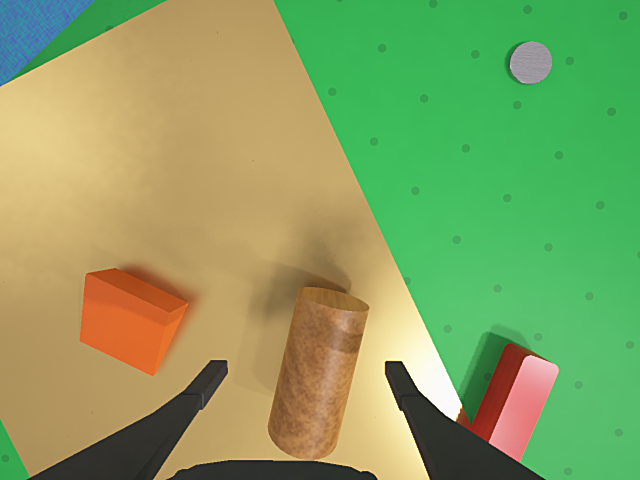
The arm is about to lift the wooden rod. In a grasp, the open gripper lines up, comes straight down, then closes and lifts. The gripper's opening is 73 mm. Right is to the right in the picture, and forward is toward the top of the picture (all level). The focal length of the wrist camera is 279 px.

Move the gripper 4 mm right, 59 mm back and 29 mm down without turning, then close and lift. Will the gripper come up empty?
Yes

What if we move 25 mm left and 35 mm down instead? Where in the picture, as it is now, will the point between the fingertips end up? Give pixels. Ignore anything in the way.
(267, 337)

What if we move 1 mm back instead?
(305, 368)

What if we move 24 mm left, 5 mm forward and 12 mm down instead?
(259, 345)

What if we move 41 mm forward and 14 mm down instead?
(307, 274)

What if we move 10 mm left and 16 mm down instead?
(288, 352)
